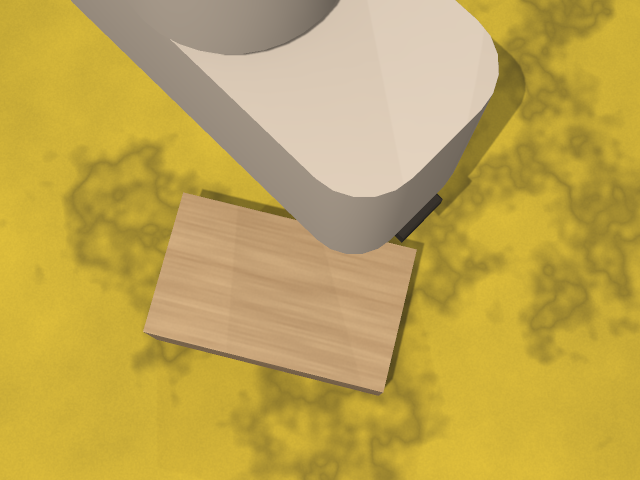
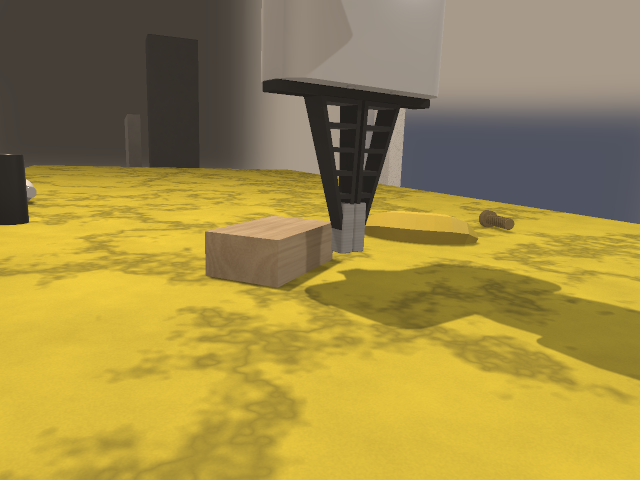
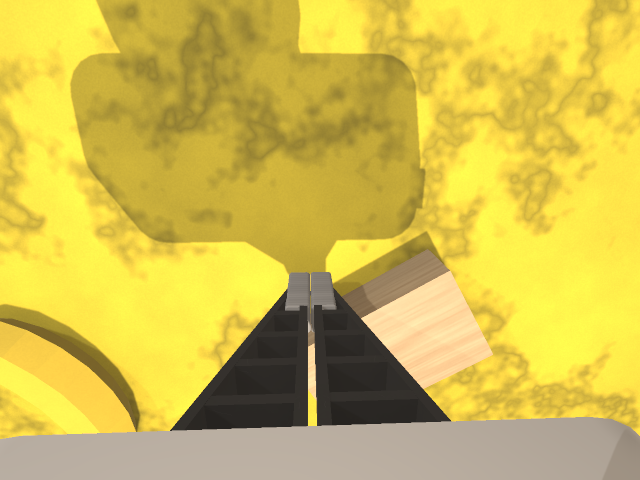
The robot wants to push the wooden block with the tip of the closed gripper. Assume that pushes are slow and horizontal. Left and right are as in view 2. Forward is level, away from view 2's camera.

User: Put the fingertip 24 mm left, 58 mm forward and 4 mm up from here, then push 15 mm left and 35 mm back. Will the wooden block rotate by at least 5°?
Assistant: No
